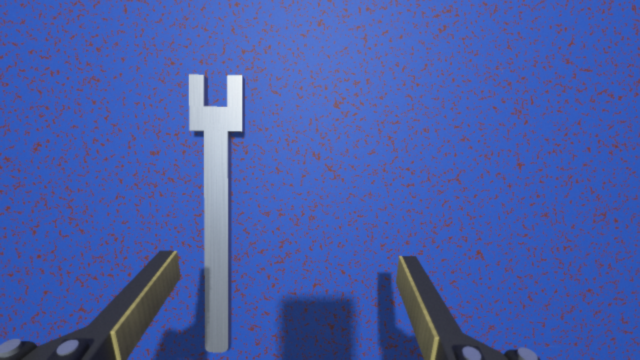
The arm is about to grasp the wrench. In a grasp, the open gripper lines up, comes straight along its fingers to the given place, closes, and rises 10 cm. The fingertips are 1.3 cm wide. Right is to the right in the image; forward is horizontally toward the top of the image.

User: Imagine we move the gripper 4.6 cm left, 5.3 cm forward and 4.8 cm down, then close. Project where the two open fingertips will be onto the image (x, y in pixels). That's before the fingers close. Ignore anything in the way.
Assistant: (130, 144) and (296, 148)

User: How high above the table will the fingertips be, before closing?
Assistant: 0.6 cm

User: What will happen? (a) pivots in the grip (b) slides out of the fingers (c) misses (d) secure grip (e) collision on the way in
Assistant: d
